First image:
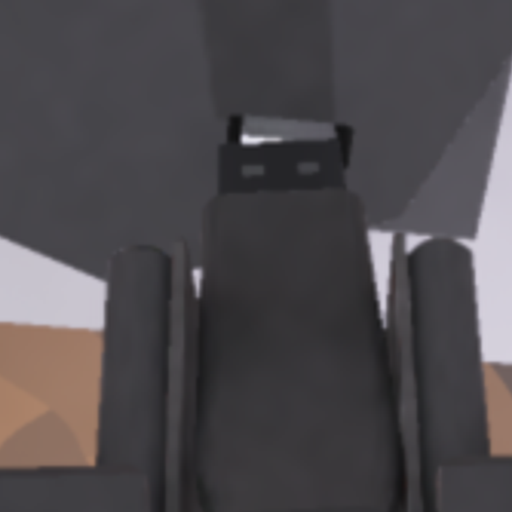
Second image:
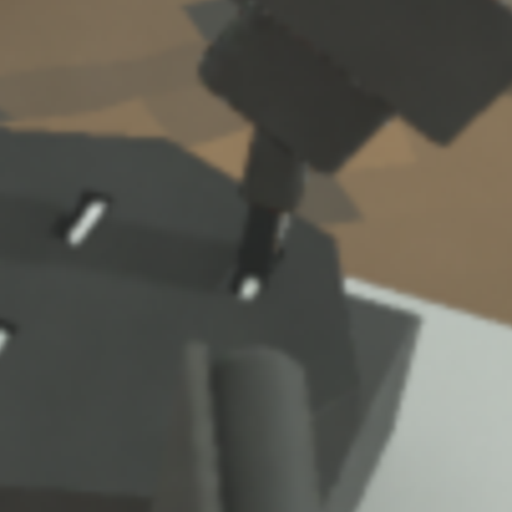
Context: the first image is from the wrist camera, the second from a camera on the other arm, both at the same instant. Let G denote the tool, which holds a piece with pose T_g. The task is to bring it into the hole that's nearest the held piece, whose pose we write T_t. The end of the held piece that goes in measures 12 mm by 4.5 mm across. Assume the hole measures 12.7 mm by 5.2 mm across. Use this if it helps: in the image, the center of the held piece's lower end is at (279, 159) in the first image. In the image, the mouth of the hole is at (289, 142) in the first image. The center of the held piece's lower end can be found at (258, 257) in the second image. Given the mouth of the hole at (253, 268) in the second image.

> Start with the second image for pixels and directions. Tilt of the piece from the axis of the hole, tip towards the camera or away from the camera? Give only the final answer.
towards
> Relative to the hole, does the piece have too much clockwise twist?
No.
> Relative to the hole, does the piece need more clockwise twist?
Yes.
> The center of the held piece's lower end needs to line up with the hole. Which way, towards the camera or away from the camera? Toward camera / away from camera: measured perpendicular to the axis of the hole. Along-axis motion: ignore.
away
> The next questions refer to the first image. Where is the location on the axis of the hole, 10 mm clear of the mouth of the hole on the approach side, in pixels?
(288, 191)
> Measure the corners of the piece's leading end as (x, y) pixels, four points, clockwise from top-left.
(218, 142), (339, 136), (339, 175), (220, 181)
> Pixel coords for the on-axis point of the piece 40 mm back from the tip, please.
(297, 432)
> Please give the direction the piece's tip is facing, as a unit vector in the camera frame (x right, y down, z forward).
[-0.06, -0.58, 0.81]
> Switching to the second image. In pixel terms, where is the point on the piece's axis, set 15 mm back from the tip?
(280, 161)
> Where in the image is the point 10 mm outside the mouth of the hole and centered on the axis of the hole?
(264, 207)
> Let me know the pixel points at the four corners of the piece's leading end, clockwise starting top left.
(250, 230), (282, 238), (266, 286), (232, 277)
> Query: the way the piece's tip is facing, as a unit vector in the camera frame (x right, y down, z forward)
[-0.09, 0.77, 0.64]
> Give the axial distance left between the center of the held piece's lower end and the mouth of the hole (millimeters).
2.6 mm
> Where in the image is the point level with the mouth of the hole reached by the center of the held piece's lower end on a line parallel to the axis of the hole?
(255, 273)
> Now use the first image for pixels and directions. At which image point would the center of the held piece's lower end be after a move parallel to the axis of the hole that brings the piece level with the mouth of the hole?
(279, 147)
